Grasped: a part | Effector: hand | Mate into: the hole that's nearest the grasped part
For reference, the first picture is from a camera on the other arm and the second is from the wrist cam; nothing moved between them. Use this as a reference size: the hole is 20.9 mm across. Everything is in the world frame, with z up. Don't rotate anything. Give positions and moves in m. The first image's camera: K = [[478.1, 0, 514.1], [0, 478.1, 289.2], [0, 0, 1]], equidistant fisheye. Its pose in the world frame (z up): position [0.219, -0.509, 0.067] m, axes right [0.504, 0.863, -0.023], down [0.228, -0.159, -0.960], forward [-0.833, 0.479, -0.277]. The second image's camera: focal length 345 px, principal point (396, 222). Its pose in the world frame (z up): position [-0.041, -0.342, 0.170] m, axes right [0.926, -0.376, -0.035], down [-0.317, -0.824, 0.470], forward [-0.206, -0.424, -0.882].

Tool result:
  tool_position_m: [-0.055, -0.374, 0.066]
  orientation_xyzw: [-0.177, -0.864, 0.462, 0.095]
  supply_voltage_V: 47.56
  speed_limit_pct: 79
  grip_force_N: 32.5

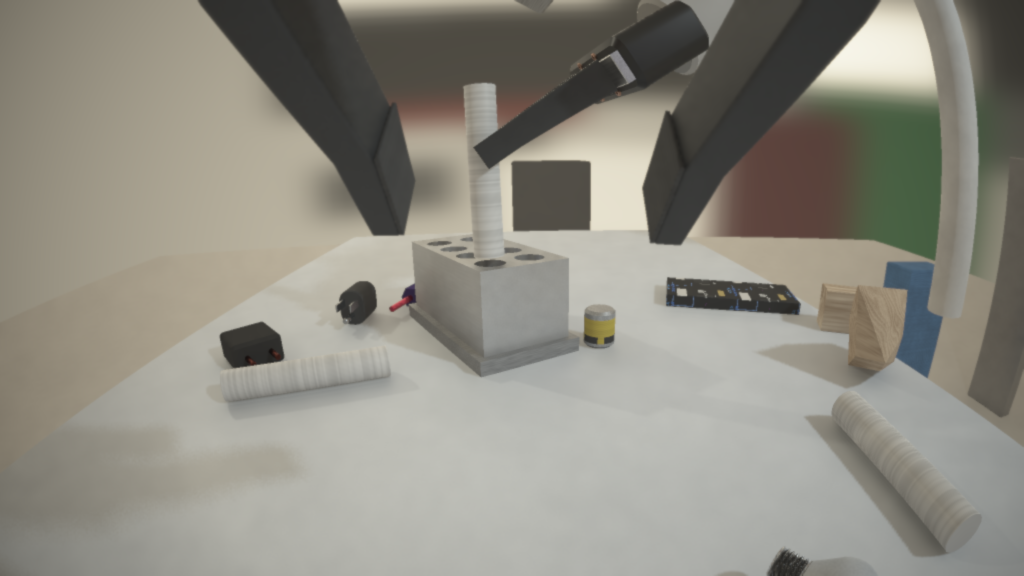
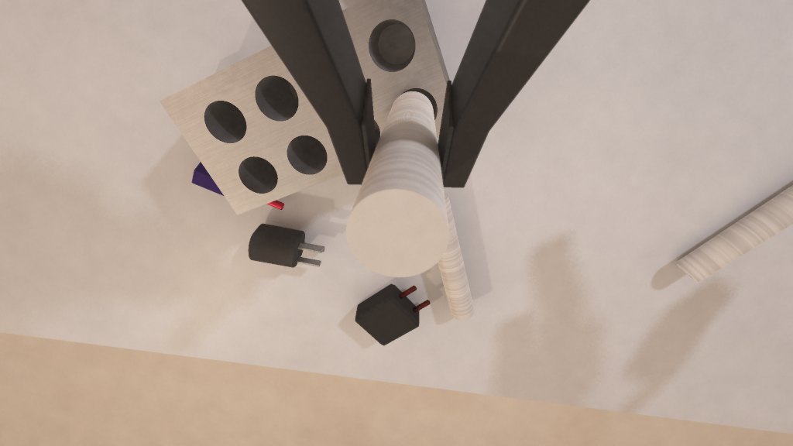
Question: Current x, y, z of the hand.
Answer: [-0.055, -0.374, 0.066]

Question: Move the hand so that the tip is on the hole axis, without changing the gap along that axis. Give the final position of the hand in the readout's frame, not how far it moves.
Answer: [-0.053, -0.374, 0.066]

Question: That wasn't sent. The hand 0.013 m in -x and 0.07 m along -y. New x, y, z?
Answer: [-0.068, -0.444, 0.066]
